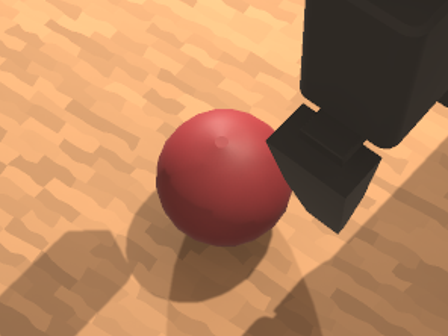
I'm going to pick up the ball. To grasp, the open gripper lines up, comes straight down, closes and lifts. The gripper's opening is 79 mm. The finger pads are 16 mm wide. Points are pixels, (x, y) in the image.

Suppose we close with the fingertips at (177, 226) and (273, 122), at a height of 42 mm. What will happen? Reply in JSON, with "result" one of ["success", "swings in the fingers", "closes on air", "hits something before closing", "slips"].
{"result": "success"}
